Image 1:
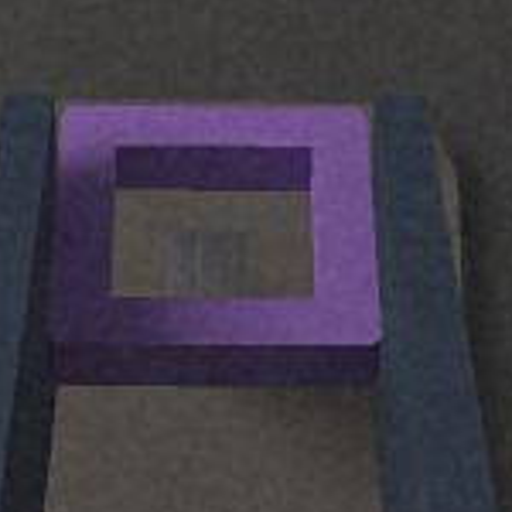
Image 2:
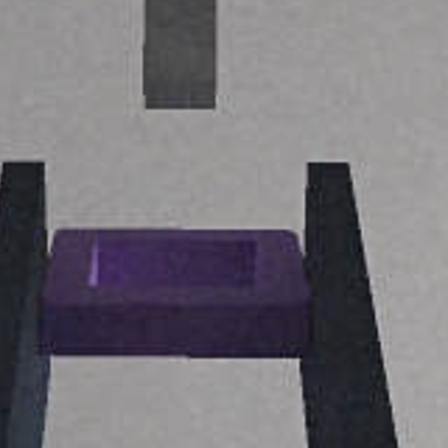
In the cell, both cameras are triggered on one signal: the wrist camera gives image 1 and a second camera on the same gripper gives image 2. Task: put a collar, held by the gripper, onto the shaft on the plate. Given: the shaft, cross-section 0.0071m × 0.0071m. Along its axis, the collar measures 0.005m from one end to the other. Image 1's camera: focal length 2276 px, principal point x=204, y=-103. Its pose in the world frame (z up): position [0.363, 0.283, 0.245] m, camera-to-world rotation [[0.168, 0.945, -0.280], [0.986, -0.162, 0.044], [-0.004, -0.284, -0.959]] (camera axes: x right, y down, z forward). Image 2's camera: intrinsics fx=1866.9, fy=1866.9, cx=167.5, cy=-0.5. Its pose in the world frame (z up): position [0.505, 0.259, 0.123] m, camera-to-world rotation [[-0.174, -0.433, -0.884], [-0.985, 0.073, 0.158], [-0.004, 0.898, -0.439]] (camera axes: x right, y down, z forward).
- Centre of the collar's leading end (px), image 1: x=213, y=264
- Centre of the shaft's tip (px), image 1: x=209, y=272
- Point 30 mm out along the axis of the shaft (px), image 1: x=208, y=220
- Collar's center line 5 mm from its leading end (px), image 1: x=214, y=219
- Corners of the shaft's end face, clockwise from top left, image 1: x=167, y=230, x=251, y=230, x=251, y=315, x=166, y=314
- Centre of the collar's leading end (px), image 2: x=175, y=262
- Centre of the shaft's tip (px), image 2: x=179, y=95
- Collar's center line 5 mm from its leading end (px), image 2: x=175, y=314
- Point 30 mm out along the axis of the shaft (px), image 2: x=179, y=399
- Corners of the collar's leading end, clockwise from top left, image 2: x=54, y=226, x=297, y=229, x=314, y=302, x=36, y=299
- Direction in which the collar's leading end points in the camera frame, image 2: [0.01, -0.99, -0.14]
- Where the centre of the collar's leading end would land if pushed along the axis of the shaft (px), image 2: x=176, y=88
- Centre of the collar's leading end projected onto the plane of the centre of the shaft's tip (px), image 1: x=213, y=290

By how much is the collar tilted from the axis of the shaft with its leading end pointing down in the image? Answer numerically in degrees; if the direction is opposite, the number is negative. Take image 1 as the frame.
34

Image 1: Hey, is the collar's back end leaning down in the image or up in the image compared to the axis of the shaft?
Up

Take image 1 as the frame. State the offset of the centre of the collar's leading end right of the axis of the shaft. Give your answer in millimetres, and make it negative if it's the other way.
0.3

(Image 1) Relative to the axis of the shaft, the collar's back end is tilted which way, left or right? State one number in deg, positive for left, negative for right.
-1

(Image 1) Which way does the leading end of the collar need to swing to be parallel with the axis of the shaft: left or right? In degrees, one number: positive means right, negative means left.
1

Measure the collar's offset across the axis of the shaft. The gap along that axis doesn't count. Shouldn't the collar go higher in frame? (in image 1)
Yes

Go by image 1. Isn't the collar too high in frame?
No

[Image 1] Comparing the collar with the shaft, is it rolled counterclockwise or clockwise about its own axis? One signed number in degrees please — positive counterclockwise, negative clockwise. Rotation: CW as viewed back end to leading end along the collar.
0
